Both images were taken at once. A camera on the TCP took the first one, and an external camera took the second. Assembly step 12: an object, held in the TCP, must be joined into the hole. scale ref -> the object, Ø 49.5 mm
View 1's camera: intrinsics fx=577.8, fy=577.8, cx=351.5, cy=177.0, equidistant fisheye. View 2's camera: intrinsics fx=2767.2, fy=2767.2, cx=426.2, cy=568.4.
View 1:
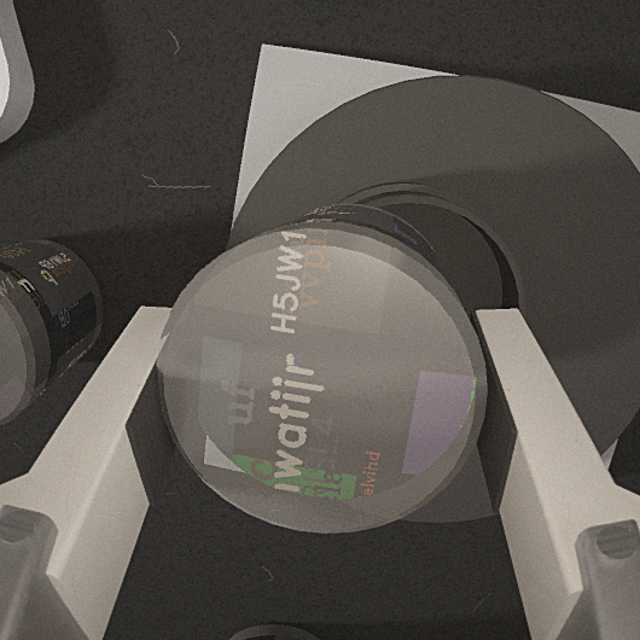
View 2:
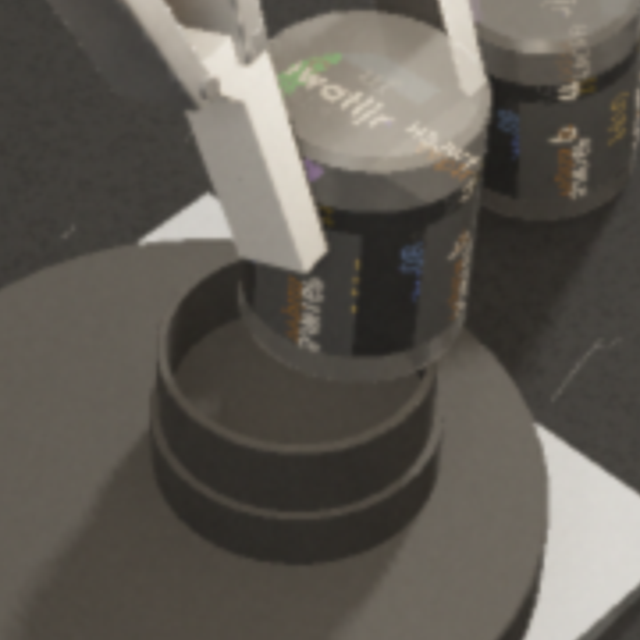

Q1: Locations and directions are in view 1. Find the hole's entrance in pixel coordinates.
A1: [408, 316]
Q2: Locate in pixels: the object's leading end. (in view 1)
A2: [348, 302]
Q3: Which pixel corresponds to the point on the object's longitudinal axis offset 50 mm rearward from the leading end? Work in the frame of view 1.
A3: [325, 371]
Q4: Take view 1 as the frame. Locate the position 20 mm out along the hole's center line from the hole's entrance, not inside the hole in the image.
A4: [415, 339]
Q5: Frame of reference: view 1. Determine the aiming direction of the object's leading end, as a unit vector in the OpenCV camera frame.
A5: [0.07, -0.01, 1.00]
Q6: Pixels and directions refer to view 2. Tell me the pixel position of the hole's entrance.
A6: [297, 344]
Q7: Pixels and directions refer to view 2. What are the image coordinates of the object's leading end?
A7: [351, 307]
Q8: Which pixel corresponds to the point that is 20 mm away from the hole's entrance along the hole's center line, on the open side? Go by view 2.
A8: [298, 280]
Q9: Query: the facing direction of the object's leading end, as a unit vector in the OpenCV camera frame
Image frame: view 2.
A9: [-0.08, 0.65, 0.76]
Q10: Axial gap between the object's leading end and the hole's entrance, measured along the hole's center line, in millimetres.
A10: 1.3 mm
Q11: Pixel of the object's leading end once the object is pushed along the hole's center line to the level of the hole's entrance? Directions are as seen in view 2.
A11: [351, 311]
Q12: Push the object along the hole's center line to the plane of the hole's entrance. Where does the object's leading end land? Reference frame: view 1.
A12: [348, 301]
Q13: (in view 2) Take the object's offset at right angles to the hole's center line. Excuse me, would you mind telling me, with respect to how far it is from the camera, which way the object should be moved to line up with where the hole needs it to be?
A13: Nearer the camera
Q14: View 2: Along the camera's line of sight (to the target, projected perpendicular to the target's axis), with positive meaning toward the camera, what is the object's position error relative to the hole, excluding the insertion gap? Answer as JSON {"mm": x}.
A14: {"mm": -10.3}
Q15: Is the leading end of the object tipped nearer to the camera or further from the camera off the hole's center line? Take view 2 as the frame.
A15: nearer
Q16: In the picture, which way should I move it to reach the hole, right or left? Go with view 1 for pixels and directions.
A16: right
